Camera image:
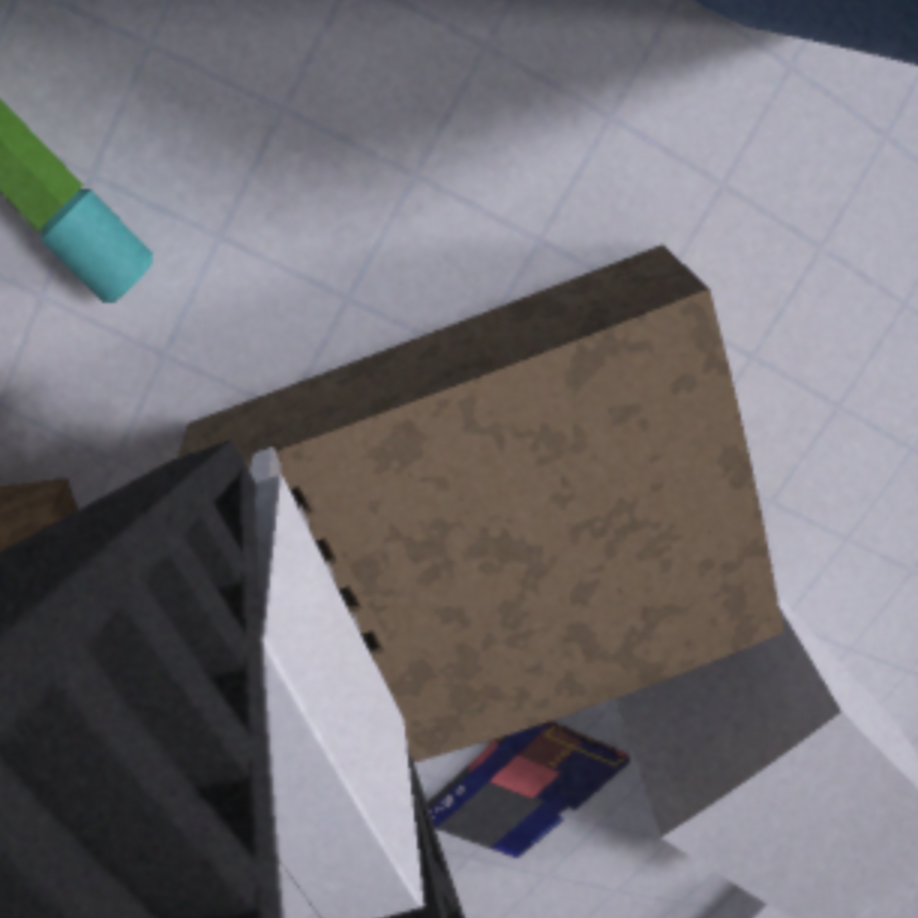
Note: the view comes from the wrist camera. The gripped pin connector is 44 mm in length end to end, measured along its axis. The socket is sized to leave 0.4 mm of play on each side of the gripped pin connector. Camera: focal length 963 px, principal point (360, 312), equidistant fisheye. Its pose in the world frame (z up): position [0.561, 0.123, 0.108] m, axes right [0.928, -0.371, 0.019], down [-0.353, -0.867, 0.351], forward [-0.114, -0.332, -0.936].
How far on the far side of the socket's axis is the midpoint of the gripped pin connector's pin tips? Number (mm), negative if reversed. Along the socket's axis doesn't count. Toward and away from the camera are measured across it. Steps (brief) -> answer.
Tip at (308, 544), socket at (328, 578)
Gap along the axis ≈ 3.5 mm
Pushed straight in, it lands at (309, 528)
Its miss has a component of 49.7 px toward the camera
Scale that way ≈ 6.6 px/mm
Offset = 49.7 / 6.6 = 7.5 mm
Answer: -7.5

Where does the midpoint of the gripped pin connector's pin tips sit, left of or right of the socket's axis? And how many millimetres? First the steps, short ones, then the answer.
Tip at (308, 544), socket at (328, 578)
Gap along the axis ≈ 3.5 mm
Pushed straight in, it lands at (309, 528)
Its miss has a component of 20.4 px left
Scale that way ≈ 8.13 px/mm
Offset = 20.4 / 8.13 = 2.5 mm
Answer: Left, 2.5 mm

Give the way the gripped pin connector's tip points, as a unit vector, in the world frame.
[-0.04, -0.08, -1.00]

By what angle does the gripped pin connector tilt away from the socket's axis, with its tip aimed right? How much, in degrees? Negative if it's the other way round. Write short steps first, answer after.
Tip at (308, 544)
30 mm back along its center line: (303, 703)
If it were straight, that would be at (300, 723)
The difference has a component of 2.5 px right
At about 10.94 px/mm, that's 2.5 / 10.94 = 0.2 mm
Its rear end leans asin(0.2 / 30) = 0° that way
Answer: 0

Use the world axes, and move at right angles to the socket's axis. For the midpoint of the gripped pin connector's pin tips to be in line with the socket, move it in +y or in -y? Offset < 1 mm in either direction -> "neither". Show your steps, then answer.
Move right ≈ 2.5 mm, along [0.91, -0.41, 0.00]
Move away from the camera ≈ 7.5 mm, along [-0.41, -0.91, 0.00]
y: 2.5 × -0.41 + 7.5 × -0.91 = -7.8 mm
Answer: -y

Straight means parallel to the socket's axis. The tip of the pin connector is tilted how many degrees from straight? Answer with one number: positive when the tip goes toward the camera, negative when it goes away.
-5°

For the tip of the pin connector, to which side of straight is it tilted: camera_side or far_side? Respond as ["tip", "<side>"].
["tip", "far_side"]

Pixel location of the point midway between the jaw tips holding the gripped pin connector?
(305, 632)

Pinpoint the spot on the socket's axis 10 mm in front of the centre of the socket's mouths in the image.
(327, 629)

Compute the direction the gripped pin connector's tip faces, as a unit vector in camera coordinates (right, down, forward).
[-0.03, -0.27, 0.96]

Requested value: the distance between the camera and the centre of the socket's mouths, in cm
12.2 cm

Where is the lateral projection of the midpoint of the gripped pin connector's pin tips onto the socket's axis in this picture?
(328, 595)
